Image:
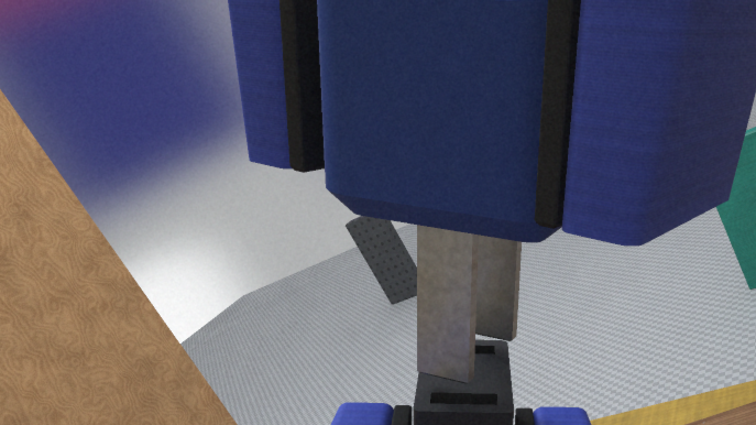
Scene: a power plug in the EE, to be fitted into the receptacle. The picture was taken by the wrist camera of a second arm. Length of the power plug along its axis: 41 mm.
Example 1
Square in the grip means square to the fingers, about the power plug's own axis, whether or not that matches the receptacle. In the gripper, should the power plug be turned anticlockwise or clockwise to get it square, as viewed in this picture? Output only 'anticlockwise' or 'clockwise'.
clockwise
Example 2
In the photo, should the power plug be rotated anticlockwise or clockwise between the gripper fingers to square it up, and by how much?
It should be rotated 12° clockwise between the fingers.
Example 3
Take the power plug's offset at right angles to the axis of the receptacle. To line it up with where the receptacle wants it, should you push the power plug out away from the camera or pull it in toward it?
Pull in
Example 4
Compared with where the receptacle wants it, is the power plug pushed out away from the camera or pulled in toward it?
Pushed out
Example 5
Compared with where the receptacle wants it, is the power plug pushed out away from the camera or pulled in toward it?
Pushed out
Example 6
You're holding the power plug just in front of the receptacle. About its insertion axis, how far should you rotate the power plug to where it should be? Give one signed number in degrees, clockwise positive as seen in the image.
-25°
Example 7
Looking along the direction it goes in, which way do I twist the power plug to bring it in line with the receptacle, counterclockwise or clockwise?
Twist it 25° counterclockwise.
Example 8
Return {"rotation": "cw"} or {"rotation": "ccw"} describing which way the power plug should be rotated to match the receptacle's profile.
{"rotation": "ccw"}
